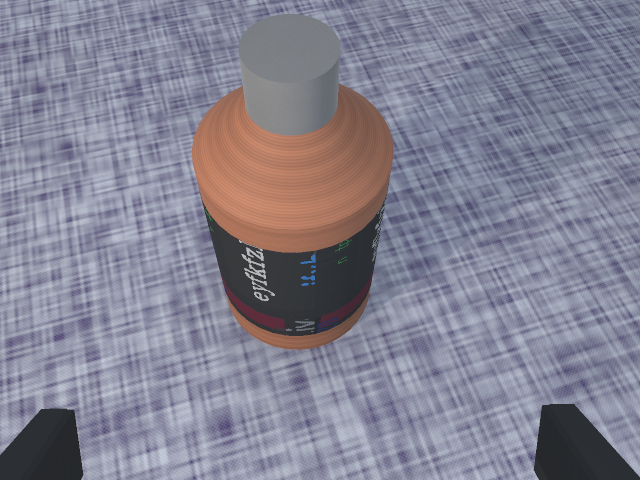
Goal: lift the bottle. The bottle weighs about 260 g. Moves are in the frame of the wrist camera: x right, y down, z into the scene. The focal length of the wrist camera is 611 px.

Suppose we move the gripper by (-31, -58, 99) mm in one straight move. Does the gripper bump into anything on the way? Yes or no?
Yes

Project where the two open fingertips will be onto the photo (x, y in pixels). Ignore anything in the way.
(103, 167) and (337, 166)

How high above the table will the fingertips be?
91 mm

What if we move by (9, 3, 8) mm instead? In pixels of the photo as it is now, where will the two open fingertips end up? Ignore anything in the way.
(147, 446) and (570, 442)

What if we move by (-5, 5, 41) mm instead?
(125, 403) and (453, 400)

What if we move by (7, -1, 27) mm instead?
(162, 393) and (524, 390)

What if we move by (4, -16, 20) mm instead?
(139, 330) and (520, 327)
